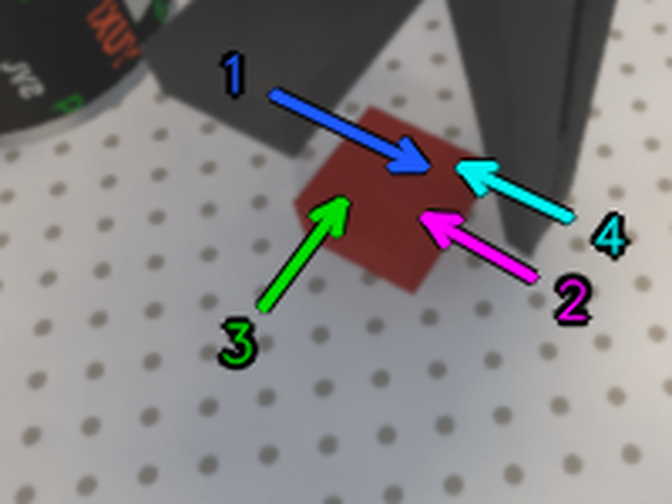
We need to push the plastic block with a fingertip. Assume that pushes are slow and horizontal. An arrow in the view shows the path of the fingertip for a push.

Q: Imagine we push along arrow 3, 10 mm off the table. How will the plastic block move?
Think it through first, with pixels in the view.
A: The push goes from (263, 306) to (342, 202).
In the view, it goes mostly up.
The center of mass is at (391, 198). Projected to the push's height, it's at (389, 191).
The push's line passes left of the center of mass.
Pushing up, left of the center of mass, turns it clockwise.
Answer: It slides, and turns clockwise by about 25° (seen from above).
